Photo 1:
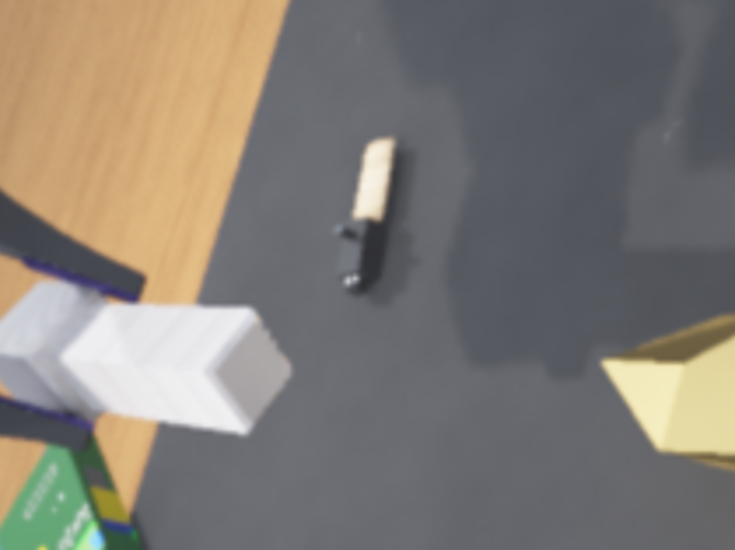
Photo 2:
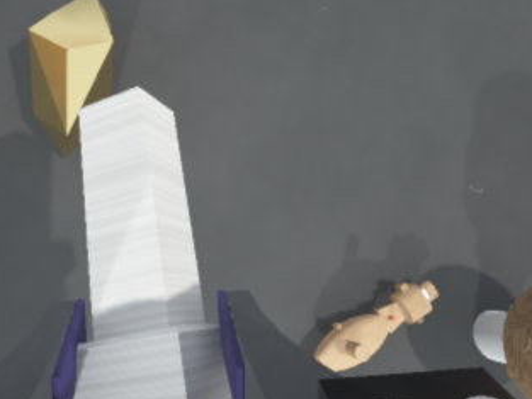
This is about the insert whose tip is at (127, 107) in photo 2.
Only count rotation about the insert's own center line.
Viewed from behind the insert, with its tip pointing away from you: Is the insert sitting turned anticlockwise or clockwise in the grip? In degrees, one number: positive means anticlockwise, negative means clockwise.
28
